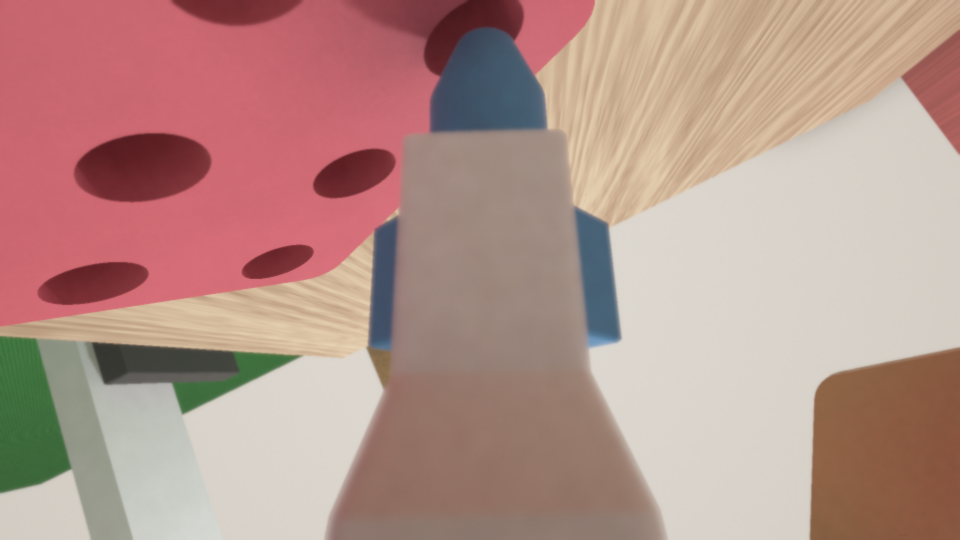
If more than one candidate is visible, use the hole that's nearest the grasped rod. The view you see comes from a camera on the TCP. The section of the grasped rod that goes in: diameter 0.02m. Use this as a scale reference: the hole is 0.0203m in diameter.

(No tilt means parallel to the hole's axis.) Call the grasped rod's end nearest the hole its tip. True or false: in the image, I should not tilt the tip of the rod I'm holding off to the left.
False

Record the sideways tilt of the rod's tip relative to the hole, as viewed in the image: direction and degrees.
Right, 21°

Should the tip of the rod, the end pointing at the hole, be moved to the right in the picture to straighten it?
No

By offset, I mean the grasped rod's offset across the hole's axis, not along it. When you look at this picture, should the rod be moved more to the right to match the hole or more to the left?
left

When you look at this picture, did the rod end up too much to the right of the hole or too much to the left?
right

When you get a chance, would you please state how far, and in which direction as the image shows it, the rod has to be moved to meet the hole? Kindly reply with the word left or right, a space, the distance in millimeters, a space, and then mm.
left 0.8 mm

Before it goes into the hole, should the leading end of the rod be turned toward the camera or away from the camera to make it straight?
toward

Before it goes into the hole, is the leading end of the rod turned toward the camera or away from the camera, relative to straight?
away
